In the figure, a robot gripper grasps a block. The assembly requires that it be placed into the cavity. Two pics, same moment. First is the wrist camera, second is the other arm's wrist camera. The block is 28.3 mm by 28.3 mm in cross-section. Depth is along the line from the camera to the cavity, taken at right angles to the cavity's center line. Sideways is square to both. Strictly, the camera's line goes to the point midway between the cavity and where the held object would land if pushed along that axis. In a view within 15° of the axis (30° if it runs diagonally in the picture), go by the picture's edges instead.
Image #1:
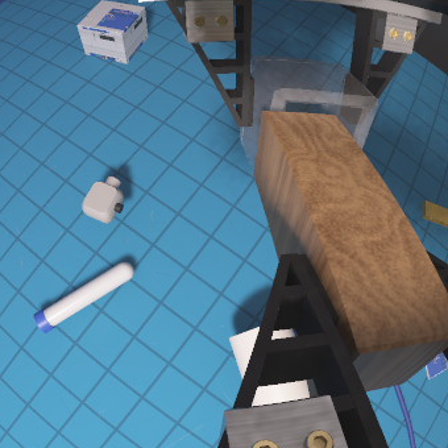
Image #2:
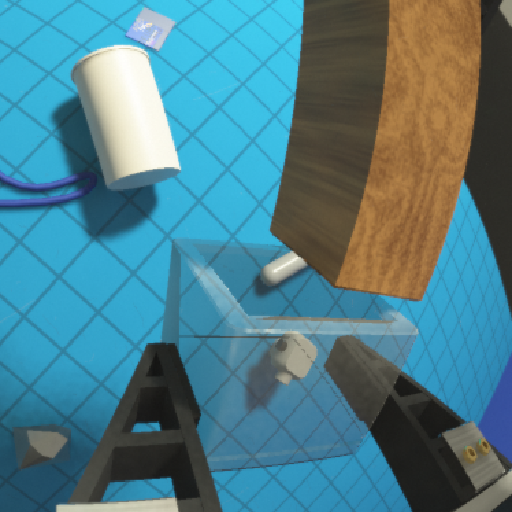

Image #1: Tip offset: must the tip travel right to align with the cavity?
yes
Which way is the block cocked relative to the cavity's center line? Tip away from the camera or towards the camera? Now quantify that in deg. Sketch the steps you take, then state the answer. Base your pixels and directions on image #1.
If it were straight, the block would be seen about 41° from end-on
It's seen about 36° from end-on
Its tail end leans 41 - 36 = 5° towards the camera, so its tip points away from the camera
Answer: away, 5°
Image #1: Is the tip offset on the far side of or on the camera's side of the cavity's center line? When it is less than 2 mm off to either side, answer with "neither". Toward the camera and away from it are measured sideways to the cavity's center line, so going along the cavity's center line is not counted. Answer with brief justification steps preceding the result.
Image #1: tip at x=292, y=144, cavity at x=318, y=142
Image #2: tip at x=344, y=265, cavity at x=290, y=276
Let g be the gap along the axis, d the offset away from image #1's camera, and s the offset to the right in image #1
s ≈ -9.0 mm
In image #1 it looks -4.7 mm out along the axis: 0.67 g + 0.74 d + 0.03 s = -4.7
In image #2 it looks 12.1 mm across the axis (right is positive): -0.96 d - 0.29 s = 12.1
Solving: g = 4.3 mm, d = -9.9 mm
Answer: camera's side
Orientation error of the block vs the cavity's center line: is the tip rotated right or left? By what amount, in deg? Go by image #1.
right, 1°
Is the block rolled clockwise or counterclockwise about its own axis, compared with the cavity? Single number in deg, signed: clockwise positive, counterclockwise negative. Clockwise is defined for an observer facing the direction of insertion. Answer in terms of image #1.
-1
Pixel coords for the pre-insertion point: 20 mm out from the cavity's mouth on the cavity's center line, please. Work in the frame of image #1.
x=337, y=174
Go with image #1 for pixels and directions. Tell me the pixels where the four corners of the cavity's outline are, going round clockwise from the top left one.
x=288, y=104, x=364, y=110, x=341, y=174, x=272, y=174
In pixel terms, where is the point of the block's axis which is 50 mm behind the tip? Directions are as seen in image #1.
x=339, y=241
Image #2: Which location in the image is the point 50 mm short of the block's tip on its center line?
x=390, y=48
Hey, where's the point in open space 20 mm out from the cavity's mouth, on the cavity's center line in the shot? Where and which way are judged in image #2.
x=307, y=186
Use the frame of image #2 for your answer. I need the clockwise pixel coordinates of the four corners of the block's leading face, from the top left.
x=273, y=235, x=351, y=251, x=415, y=301, x=334, y=288
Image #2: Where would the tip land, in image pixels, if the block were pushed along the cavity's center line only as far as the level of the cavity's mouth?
x=339, y=283
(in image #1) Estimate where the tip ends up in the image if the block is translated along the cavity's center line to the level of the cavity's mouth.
x=289, y=137
